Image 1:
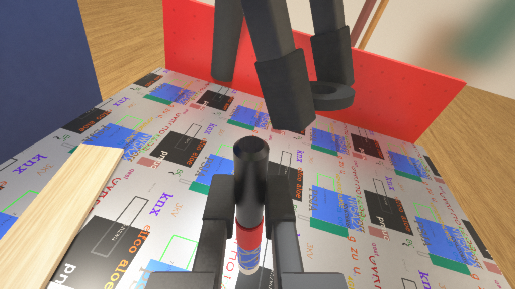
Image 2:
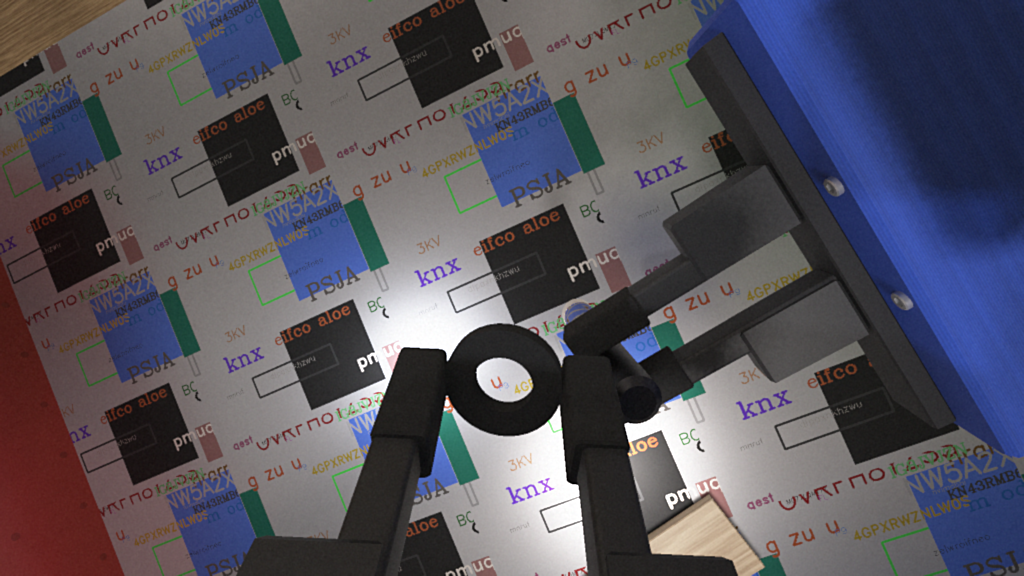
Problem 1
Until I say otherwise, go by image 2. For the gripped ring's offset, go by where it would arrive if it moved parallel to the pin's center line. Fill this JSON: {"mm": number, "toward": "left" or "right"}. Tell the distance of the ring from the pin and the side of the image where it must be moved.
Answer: {"mm": 28, "toward": "right"}

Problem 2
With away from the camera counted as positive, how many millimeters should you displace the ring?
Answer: 20 mm

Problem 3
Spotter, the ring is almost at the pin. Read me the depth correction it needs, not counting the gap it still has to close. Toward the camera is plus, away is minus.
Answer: -20 mm

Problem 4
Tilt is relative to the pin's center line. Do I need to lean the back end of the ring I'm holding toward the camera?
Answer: Yes.

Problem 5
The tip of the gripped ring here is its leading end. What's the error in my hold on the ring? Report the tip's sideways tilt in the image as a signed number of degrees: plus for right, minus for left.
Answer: 11°

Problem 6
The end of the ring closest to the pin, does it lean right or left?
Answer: It leans right.

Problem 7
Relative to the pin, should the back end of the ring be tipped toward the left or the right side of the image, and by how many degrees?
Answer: Toward the right side, 11 degrees
